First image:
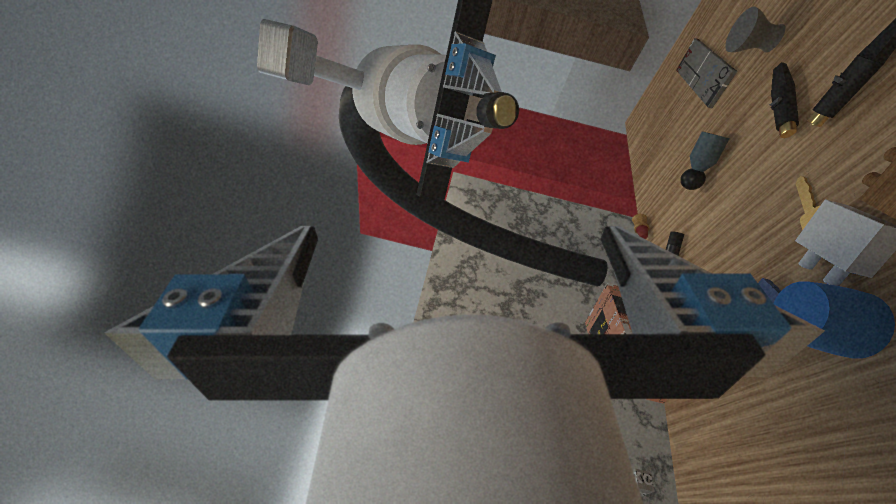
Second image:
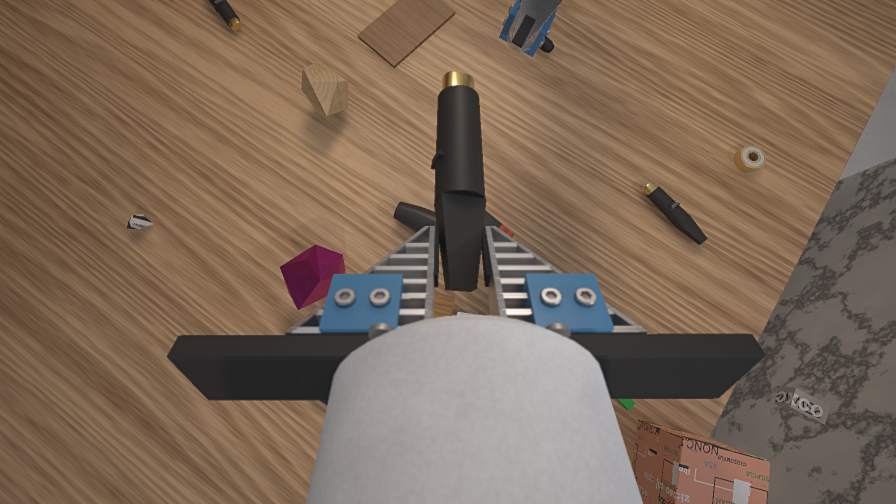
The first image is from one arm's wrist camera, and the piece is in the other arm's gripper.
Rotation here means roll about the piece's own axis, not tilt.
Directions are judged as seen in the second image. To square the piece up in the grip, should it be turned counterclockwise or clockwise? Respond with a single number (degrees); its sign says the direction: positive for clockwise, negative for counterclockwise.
-18

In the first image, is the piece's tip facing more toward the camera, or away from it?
Toward

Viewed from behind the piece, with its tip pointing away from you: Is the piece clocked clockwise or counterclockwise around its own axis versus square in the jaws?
Clockwise

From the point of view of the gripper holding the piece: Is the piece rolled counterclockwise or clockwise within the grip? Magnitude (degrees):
Clockwise, 18°

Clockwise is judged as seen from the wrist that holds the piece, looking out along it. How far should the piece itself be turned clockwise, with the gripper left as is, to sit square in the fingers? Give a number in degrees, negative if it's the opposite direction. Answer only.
-18
